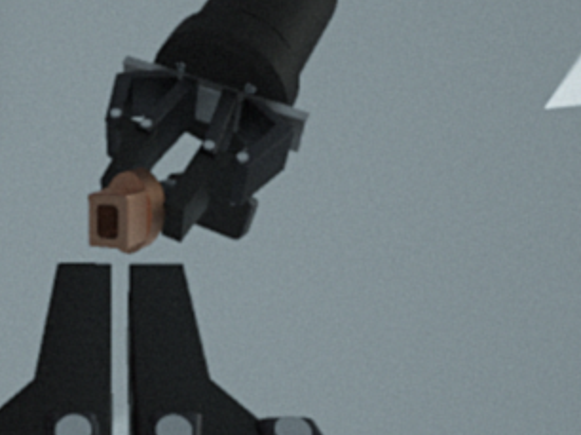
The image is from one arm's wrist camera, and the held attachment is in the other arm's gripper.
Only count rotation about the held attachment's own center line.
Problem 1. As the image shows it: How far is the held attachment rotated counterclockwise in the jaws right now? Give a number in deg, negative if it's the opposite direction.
17.4

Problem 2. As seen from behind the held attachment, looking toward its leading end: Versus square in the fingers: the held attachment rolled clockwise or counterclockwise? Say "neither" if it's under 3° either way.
Clockwise
